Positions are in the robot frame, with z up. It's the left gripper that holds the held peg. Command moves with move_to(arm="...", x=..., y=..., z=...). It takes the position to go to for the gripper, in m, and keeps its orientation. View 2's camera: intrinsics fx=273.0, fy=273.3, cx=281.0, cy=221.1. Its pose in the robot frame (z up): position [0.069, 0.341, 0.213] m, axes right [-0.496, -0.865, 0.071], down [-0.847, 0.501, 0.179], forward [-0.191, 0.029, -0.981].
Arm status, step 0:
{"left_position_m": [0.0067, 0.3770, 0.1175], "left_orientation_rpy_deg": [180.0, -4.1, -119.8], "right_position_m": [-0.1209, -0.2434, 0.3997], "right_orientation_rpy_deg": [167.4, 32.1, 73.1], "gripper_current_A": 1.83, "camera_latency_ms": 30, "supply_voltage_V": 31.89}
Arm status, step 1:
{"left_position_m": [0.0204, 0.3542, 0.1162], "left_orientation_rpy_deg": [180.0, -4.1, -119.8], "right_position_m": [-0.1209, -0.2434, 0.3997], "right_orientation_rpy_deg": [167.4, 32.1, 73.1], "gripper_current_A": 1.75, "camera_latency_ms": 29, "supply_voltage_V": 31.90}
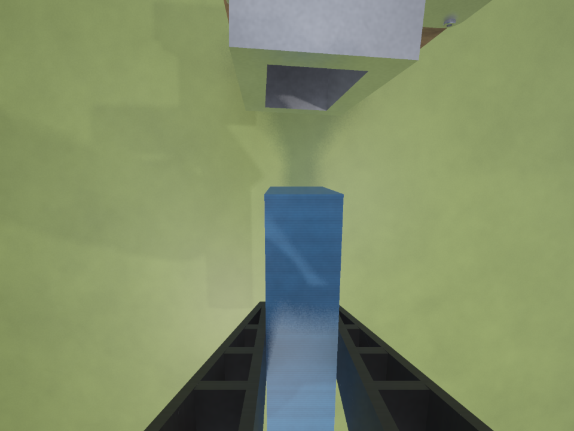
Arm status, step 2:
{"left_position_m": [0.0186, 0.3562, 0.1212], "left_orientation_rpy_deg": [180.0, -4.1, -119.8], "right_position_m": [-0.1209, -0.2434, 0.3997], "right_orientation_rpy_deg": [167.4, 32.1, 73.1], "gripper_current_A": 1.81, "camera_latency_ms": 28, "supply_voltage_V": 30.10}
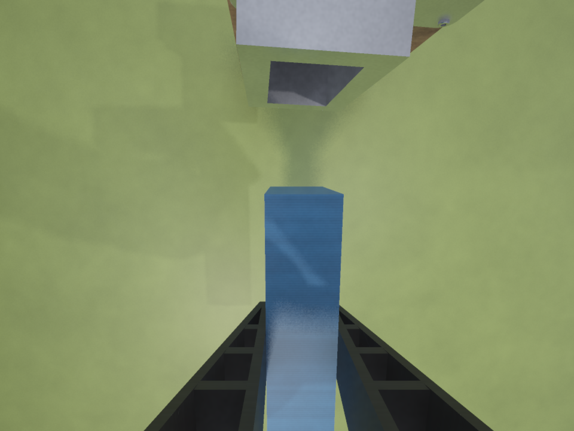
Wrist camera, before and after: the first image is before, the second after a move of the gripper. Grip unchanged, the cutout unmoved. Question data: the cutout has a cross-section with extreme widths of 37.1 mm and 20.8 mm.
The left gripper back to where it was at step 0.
move_to(arm="left", x=0.0067, y=0.3770, z=0.1175)

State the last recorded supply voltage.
30.10 V

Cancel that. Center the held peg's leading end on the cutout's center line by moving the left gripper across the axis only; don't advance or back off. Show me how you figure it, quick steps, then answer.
Now at [0.0186, 0.3562, 0.1212]
Move by [0.0003, 0.0004, 0.0052]
x: 0.0186 + 0.0003 = 0.0189
y: 0.3562 + 0.0004 = 0.3566
z: 0.1212 + 0.0052 = 0.1264
So: move_to(arm="left", x=0.0189, y=0.3566, z=0.1264)
